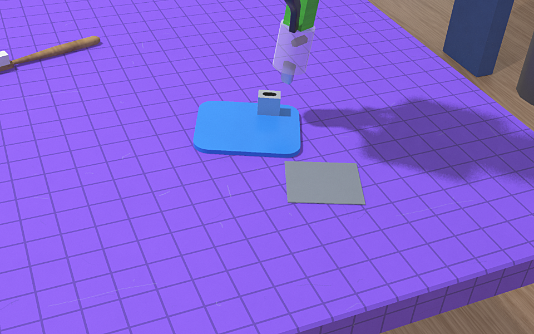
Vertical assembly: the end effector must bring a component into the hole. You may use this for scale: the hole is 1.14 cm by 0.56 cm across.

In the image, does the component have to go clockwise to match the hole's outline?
No.

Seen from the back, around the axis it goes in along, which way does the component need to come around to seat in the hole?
Counterclockwise

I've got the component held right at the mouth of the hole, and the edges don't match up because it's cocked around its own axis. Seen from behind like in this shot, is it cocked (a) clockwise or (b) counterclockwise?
a

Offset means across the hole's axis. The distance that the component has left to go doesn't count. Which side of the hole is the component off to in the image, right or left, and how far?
Right, 12.4 mm

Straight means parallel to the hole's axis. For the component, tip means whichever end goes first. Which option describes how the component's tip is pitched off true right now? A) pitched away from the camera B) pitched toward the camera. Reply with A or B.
B

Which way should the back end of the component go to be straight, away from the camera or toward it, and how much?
Toward the camera, 3 degrees.

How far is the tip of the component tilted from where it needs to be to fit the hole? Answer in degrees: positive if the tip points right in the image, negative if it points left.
-6°

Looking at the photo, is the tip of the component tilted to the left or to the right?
To the left.

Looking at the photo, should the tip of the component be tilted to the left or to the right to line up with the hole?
To the right.
